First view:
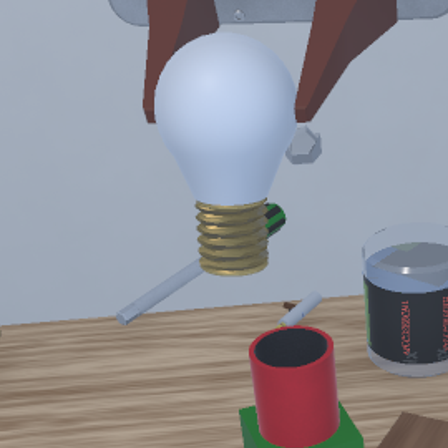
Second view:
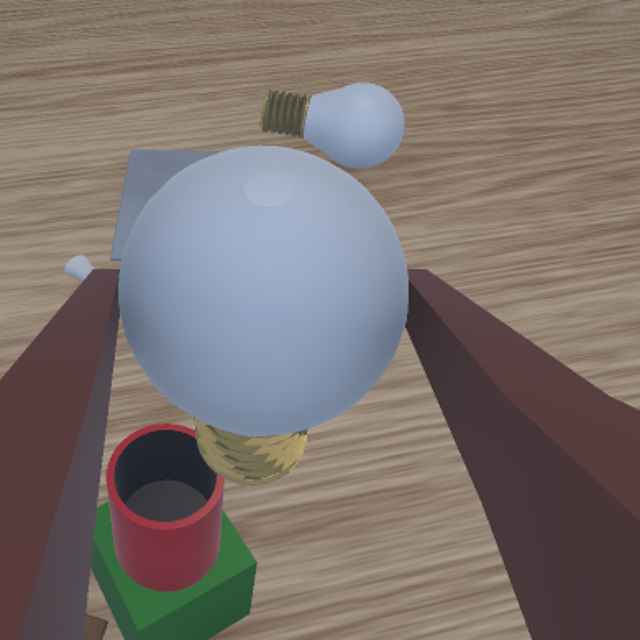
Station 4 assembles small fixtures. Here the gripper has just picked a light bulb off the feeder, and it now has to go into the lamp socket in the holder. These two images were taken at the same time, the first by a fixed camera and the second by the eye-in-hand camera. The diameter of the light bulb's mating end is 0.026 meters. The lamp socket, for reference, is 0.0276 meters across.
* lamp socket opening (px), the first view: [291, 347]
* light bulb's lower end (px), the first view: [234, 265]
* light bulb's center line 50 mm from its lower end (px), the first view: [227, 126]
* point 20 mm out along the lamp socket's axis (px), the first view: [285, 300]
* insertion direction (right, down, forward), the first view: [0.07, 0.82, 0.57]
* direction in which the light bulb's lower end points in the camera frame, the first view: [0.00, 0.90, 0.44]
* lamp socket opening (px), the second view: [165, 473]
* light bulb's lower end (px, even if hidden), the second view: [249, 434]
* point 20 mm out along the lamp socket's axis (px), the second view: [164, 428]
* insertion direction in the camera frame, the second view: [0.00, 0.76, 0.65]
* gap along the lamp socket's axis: 29.4 mm
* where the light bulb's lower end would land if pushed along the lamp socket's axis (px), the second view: [242, 501]
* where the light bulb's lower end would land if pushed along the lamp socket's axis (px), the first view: [243, 334]
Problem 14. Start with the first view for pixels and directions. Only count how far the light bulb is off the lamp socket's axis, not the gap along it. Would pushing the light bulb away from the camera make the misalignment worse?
Yes
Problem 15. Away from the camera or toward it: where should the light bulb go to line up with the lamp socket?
Toward it
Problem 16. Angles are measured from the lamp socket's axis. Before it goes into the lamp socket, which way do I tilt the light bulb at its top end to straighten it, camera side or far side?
Camera side
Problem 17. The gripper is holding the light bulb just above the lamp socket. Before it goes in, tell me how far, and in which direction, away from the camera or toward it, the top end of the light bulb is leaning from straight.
8 degrees, away from the camera
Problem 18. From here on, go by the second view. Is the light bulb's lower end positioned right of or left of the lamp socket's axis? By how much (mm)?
right, 20.5 mm
